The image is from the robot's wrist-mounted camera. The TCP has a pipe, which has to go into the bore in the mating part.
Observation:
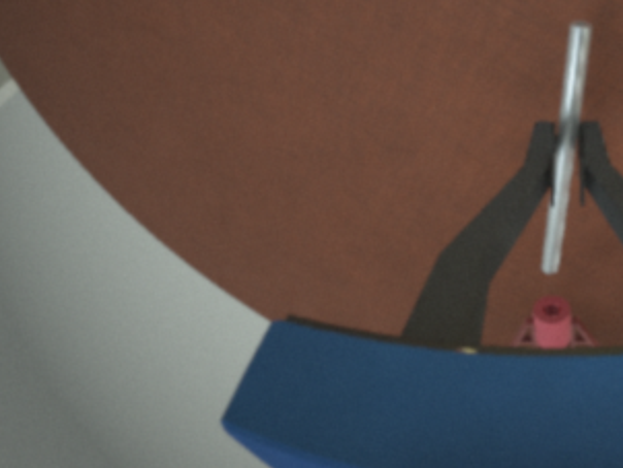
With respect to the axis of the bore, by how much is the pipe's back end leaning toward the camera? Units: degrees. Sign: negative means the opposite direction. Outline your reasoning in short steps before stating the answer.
Tip at (549, 267)
50 mm back along its center line: (561, 178)
If it were straight, that would be at (545, 176)
The difference has a component of 1.3 px toward the camera
At about 1.62 px/mm, that's 1.3 / 1.62 = 0.8 mm
Its back end leans asin(0.8 / 50) = 1° that way, so its tip points away from the camera
=> 1
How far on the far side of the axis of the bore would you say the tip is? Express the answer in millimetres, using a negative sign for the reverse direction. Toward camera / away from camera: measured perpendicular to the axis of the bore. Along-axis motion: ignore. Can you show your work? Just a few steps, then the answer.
Tip at (549, 267), bore at (551, 309)
Gap along the axis ≈ 26.3 mm
Pushed straight in, it lands at (551, 303)
Its miss has a component of 5.9 px away from the camera
Scale that way ≈ 1.64 px/mm
Offset = 5.9 / 1.64 = 3.6 mm
=> 3.6
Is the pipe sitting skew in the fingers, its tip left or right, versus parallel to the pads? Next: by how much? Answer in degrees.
left, 7°
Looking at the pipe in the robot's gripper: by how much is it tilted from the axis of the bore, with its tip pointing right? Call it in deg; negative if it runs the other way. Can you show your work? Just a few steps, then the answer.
Tip at (549, 267)
50 mm back along its center line: (561, 178)
If it were straight, that would be at (545, 176)
The difference has a component of 16.0 px right
At about 2.75 px/mm, that's 16.0 / 2.75 = 5.8 mm
Its back end leans asin(5.8 / 50) = 7° that way, so its tip points left
=> -7
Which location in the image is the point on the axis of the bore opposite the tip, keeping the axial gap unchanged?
(549, 273)
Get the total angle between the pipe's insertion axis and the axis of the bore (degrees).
7°
